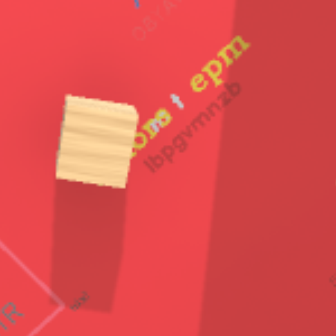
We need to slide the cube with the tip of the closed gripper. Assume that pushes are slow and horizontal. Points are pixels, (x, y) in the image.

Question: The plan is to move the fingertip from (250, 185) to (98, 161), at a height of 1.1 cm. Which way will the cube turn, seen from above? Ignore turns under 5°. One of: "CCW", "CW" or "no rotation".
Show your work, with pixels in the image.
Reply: In the image, it goes mostly left.
The center of mass is at (95, 140).
The push's line passes below the center of mass.
Pushing left, below the center of mass, turns it clockwise.
Answer: CW
